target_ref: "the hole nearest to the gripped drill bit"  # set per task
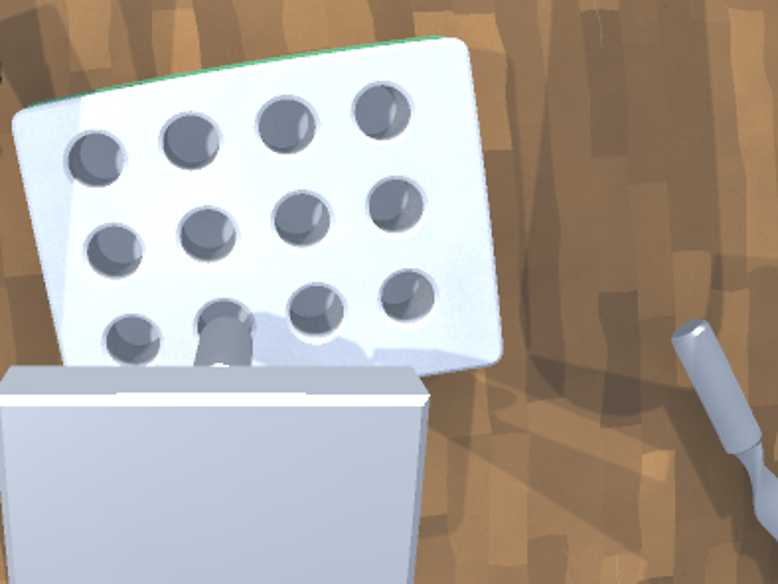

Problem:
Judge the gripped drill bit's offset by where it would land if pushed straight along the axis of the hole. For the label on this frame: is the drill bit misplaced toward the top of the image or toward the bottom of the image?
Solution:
Top
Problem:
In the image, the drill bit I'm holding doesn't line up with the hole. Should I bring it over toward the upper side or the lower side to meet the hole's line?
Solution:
lower
